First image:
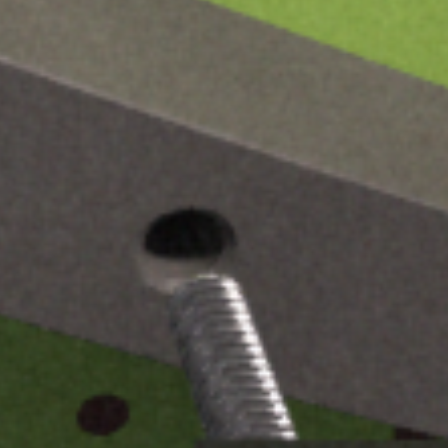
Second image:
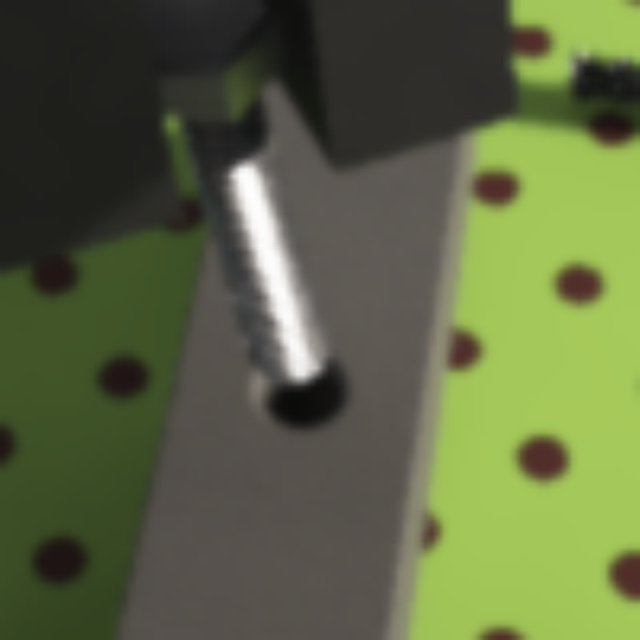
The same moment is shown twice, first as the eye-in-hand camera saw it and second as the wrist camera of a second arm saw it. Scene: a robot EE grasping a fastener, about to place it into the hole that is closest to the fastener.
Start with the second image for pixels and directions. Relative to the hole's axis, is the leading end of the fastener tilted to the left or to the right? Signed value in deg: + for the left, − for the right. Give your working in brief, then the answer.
Leading end at [289, 353]
30 mm back along its center line: [221, 116]
If it were straight, that would be at [274, 98]
The difference has a component of 53.7 px to the left
At about 15.32 px/mm, that's 53.7 / 15.32 = 3.5 mm
Its tail end leans asin(3.5 / 30) = 7° that way, so its leading end points to the right
Answer: -7
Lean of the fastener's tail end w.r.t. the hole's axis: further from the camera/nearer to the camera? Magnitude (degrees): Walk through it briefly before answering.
If it were straight, the fastener would be seen about 34° from end-on
It's seen about 32° from end-on
Its tail end leans 34 - 32 = 2° nearer to the camera, so its leading end points further from the camera
Answer: 2° nearer
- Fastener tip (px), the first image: [204, 301]
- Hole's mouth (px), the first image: [185, 251]
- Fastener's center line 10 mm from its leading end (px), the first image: [236, 393]
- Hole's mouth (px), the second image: [299, 389]
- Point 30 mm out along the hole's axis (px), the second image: [287, 149]
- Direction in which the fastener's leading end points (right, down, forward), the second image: [0.16, 0.53, 0.83]
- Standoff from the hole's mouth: 5.8 mm
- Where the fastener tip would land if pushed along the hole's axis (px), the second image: [291, 393]
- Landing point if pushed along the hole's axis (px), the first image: [188, 258]
